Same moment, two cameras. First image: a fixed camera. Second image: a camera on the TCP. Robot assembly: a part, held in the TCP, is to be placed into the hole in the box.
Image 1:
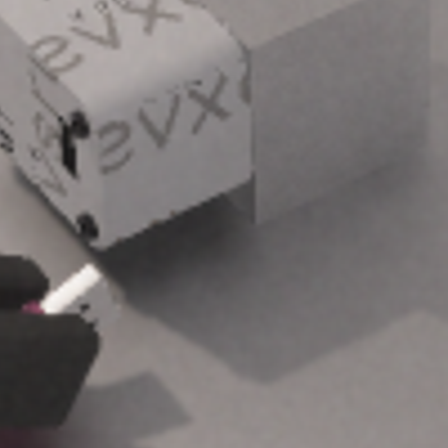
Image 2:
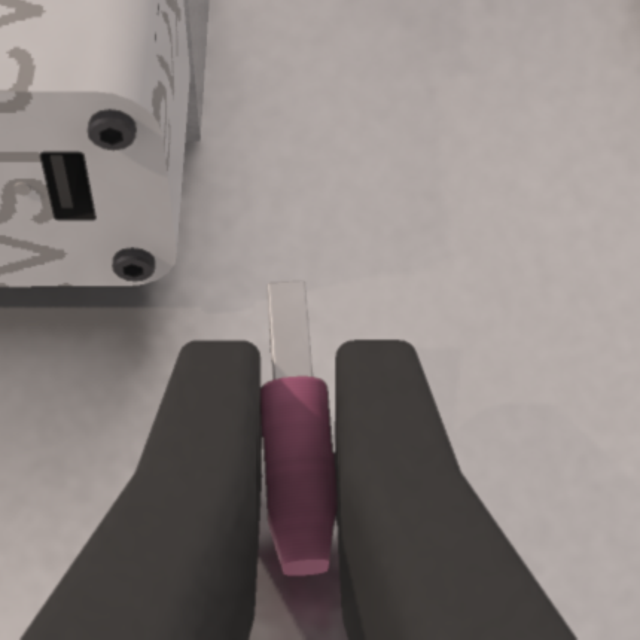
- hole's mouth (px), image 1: (68, 148)
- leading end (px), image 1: (105, 289)
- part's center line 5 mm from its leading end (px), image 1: (84, 307)
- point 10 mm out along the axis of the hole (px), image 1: (21, 169)
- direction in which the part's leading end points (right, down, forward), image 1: [0.76, -0.60, 0.24]
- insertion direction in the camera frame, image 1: [0.85, -0.38, 0.37]
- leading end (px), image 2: (286, 298)
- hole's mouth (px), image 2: (68, 187)
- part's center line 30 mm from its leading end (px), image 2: (304, 552)
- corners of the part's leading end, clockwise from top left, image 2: (266, 281), (305, 279), (304, 314), (268, 316)
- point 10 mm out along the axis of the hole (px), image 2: (58, 254)
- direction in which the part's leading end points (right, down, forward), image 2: [-0.07, -0.90, 0.42]
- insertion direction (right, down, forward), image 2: [0.00, -0.77, 0.64]
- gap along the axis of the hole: 8.5 mm
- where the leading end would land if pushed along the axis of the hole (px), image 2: (286, 243)
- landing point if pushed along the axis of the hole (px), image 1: (145, 270)
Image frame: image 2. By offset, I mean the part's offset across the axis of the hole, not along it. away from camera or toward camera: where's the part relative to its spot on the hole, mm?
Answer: away from camera, 7.7 mm
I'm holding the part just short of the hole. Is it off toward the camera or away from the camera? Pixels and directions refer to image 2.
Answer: It's off away from the camera.
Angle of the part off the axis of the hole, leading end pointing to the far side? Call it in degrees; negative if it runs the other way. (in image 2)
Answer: -14
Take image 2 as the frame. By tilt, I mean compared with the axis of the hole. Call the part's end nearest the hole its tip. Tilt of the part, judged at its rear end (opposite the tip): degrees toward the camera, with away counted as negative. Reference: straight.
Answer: -14°
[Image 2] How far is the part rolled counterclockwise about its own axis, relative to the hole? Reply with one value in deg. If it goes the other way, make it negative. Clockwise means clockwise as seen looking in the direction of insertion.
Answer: 0
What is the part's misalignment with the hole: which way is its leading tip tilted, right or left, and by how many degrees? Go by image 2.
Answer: Left, 6 degrees
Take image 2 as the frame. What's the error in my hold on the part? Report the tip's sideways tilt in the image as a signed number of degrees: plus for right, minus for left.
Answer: -6°
